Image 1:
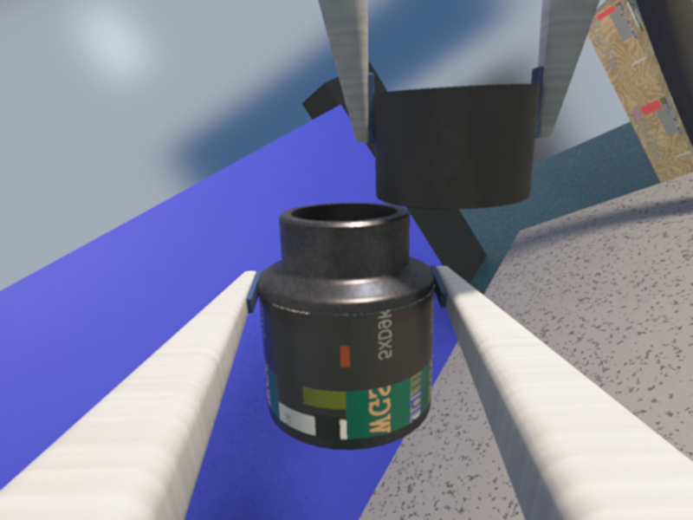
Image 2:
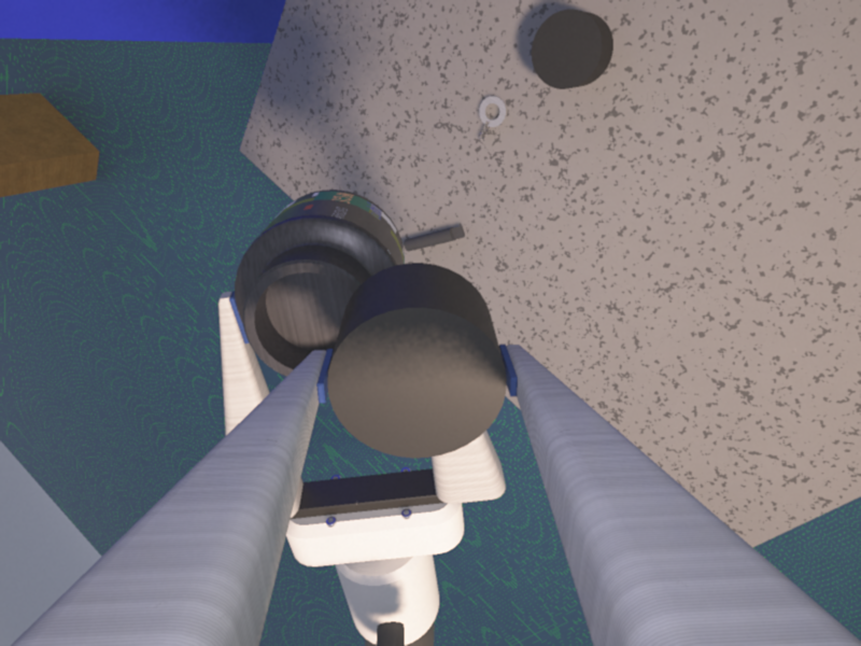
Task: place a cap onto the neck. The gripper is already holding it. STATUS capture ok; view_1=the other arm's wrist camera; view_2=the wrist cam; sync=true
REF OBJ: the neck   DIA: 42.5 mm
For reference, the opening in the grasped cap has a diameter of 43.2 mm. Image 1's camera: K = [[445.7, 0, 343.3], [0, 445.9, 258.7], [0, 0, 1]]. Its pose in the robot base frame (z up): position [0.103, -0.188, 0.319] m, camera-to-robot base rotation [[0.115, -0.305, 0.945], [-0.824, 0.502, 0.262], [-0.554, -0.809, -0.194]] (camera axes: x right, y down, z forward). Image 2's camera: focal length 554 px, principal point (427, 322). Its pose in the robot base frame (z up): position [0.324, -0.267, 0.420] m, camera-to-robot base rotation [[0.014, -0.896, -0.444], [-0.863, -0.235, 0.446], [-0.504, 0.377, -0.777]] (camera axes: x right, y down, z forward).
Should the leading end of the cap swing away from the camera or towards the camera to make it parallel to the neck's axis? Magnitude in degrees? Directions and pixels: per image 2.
3° away

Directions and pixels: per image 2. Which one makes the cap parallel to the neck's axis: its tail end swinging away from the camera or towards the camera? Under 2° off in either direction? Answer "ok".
towards

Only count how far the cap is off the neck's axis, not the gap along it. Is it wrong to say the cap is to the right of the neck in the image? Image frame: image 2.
No

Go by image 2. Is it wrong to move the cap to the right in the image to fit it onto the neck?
Yes

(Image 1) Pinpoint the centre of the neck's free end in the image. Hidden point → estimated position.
(344, 211)

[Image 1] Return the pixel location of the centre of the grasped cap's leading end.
(450, 194)

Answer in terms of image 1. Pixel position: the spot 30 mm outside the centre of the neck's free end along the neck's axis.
(341, 114)

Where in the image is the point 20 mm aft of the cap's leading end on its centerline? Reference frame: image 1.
(452, 127)

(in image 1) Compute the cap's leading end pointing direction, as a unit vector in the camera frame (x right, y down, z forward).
[0.05, 0.95, 0.31]

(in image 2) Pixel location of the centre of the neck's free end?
(310, 324)

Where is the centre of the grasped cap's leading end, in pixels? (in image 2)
(417, 332)

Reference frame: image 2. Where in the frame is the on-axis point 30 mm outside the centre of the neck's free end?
(292, 371)

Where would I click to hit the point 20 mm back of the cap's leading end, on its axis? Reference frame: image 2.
(417, 367)

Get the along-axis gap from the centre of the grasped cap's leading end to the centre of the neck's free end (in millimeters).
5.2

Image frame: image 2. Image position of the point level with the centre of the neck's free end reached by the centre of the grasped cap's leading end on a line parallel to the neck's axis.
(416, 325)

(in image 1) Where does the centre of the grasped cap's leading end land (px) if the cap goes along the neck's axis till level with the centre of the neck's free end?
(449, 210)
